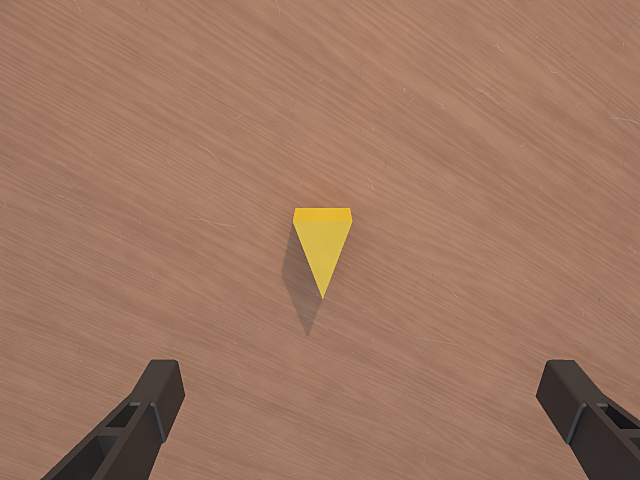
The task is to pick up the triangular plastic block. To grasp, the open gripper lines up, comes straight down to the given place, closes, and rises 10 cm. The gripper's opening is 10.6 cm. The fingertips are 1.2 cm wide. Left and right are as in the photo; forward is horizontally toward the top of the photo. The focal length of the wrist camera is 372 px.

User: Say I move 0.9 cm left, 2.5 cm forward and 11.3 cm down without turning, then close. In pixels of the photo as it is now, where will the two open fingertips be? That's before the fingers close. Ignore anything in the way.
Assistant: [230, 187] and [425, 186]

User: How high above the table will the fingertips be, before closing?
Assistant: 0.9 cm

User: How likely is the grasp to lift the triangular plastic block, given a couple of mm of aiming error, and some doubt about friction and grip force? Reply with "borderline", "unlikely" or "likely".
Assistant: unlikely

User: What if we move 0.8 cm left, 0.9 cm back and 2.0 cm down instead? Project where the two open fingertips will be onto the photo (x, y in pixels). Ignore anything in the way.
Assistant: [183, 353] and [481, 353]
